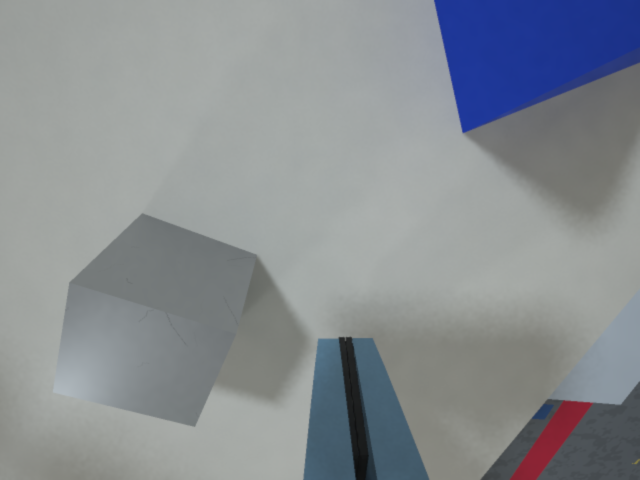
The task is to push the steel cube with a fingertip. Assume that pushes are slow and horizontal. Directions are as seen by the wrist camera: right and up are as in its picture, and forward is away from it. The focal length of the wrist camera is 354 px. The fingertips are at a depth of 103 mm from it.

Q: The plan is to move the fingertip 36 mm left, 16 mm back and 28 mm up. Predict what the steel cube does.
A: It slides, and turns counterclockwise by about 30° (seen from above).

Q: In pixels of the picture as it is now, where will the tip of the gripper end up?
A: [203, 262]

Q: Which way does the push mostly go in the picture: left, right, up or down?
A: left

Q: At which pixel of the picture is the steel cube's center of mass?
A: [167, 315]

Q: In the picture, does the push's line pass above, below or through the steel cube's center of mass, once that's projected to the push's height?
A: Above it
